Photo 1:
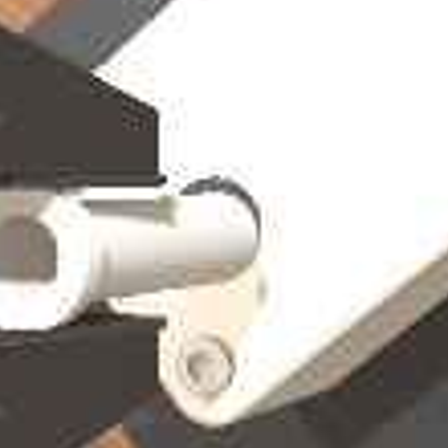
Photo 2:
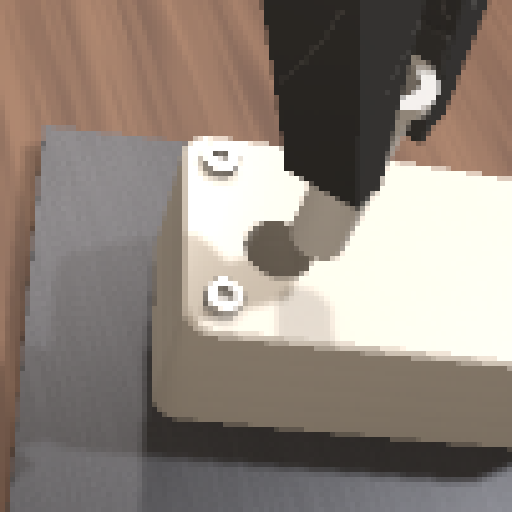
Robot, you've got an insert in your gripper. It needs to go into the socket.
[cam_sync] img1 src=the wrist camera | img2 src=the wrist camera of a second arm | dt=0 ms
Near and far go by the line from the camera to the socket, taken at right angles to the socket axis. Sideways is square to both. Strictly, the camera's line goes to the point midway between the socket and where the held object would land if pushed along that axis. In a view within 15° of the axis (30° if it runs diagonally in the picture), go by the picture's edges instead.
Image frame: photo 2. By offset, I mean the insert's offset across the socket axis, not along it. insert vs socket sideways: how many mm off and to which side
4.1 mm, right
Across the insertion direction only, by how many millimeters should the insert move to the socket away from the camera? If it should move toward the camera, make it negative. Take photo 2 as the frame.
+1.5 mm
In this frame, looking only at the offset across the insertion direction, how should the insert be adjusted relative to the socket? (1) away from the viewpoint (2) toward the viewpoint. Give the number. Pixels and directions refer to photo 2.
1
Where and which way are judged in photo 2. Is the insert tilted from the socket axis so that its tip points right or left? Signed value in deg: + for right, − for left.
0
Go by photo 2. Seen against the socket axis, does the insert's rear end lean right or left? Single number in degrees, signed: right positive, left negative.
0
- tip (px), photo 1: (218, 237)
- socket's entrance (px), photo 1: (214, 229)
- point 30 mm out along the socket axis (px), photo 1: (48, 244)
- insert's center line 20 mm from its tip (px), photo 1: (108, 249)
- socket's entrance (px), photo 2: (279, 249)
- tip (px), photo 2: (318, 236)
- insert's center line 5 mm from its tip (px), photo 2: (328, 214)
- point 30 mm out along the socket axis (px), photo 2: (339, 112)
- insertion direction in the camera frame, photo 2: [-0.08, 0.51, 0.86]
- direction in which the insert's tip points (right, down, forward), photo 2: [-0.08, 0.51, 0.86]
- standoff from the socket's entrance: 8.2 mm
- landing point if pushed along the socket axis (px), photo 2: (302, 269)
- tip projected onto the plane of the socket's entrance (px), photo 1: (256, 234)
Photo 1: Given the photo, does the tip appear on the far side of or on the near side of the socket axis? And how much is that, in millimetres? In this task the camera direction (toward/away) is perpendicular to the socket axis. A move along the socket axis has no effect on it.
near side, 4.3 mm
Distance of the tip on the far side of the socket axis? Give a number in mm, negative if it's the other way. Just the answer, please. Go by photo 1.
-4.3
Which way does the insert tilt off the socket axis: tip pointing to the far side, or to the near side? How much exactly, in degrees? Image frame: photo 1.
0°
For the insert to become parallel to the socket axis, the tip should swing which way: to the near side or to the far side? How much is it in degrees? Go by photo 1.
0°
